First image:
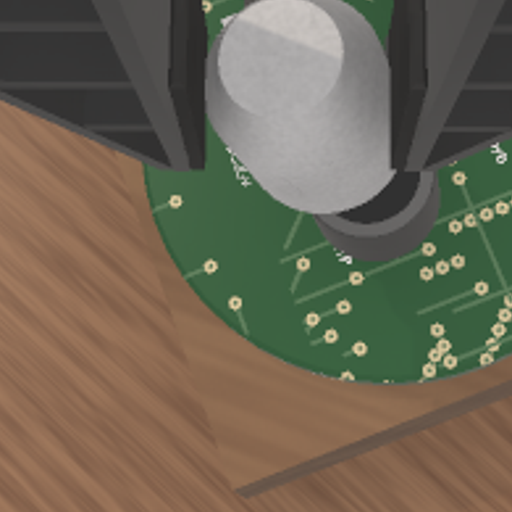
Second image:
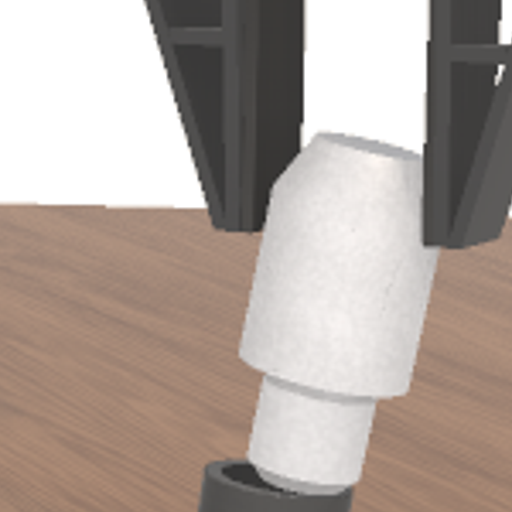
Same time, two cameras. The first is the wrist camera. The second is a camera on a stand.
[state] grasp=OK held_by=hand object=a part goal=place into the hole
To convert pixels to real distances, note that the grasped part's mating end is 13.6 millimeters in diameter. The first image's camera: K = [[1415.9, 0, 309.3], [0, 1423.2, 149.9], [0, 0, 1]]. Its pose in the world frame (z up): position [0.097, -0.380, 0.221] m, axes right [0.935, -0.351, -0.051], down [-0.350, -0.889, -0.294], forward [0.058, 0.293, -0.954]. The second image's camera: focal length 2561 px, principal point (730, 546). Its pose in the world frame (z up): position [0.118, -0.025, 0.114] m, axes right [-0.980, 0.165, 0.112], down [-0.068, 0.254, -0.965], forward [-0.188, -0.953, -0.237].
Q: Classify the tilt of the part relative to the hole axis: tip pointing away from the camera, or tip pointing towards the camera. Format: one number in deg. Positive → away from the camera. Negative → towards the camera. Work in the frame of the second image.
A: 1

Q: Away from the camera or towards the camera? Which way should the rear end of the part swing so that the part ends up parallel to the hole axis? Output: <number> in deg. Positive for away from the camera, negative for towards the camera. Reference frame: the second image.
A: 1

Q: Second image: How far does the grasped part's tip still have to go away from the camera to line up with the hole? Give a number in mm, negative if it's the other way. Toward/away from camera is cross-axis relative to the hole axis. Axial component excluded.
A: 2.1

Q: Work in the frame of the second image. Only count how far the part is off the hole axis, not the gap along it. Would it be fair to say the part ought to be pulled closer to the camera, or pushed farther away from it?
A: pushed

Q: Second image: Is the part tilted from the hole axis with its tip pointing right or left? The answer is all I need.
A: Left

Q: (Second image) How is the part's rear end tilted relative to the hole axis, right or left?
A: Right

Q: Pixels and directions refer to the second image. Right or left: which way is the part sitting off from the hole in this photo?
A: right

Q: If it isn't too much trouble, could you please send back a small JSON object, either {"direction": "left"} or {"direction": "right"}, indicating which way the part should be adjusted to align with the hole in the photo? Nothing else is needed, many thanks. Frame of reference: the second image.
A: {"direction": "left"}
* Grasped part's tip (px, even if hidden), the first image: (343, 162)
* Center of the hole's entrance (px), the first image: (367, 171)
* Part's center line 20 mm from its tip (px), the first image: (316, 117)
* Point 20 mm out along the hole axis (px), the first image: (353, 128)
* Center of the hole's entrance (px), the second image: (279, 479)
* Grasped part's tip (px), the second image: (300, 482)
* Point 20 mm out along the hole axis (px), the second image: (304, 317)
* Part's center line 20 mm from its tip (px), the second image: (334, 322)
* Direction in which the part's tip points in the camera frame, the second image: [-0.24, 0.94, 0.24]
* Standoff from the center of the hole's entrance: 0.4 mm
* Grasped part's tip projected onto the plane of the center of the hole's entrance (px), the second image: (299, 486)
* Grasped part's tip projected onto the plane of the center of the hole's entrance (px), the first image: (343, 163)

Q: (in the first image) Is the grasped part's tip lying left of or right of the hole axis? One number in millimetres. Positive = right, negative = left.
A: -2.5
